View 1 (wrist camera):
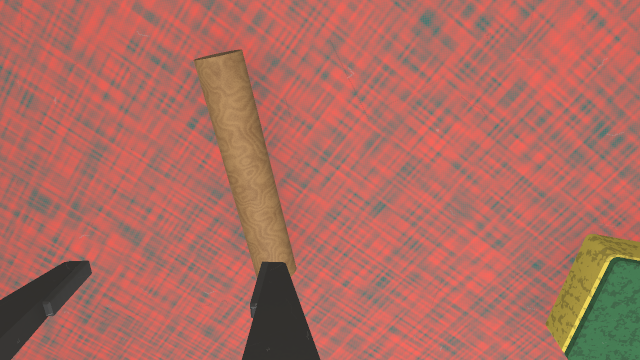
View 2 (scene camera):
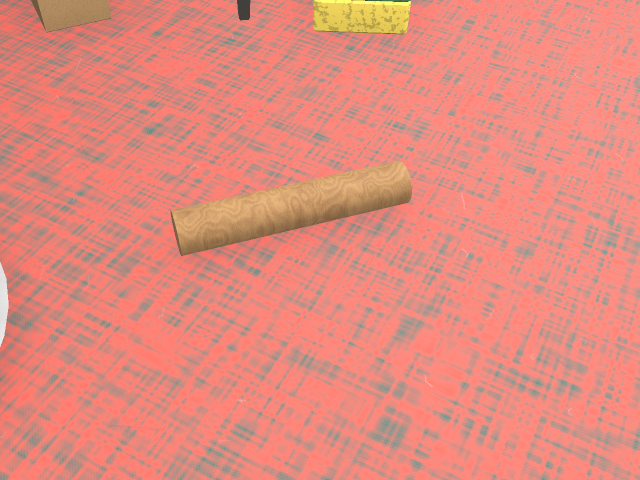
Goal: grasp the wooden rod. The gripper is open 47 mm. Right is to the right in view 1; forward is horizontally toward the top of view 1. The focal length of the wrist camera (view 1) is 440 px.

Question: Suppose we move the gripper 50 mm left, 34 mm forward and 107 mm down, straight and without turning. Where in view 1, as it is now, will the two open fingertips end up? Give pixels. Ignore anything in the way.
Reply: [89, 77] and [187, 76]

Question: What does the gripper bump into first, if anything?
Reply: Nothing

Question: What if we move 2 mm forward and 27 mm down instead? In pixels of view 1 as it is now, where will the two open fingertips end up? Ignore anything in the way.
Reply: [133, 213] and [275, 214]

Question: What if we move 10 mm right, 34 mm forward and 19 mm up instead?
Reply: [59, 178] and [290, 177]
